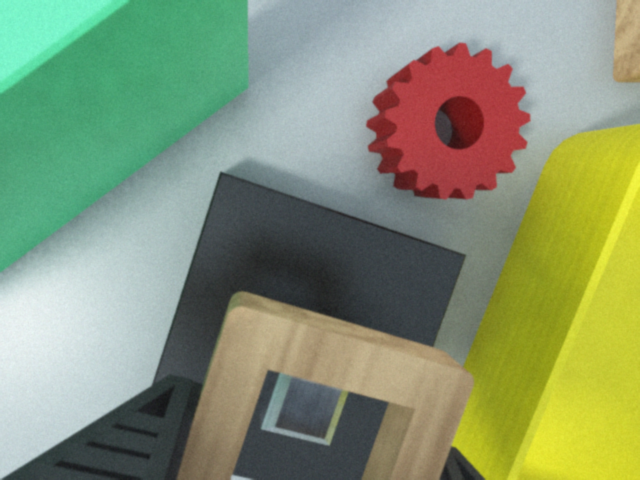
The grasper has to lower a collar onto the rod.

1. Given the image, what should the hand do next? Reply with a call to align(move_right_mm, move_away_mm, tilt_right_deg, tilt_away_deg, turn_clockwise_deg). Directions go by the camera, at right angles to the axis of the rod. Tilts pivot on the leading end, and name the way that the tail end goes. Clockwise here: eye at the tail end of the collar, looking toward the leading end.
align(0.6, -2.4, 0, 0, 0)
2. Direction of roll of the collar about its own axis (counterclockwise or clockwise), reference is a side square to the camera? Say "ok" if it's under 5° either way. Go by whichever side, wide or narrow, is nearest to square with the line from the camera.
Clockwise
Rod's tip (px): (308, 408)
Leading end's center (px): (310, 429)
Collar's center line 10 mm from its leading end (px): (317, 461)
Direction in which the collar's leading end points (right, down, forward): [-0.15, -0.12, 0.98]
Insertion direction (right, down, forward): [-0.15, -0.12, 0.98]
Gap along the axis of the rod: 3.0 mm
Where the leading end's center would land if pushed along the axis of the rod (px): (308, 421)
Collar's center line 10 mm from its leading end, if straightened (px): (318, 461)
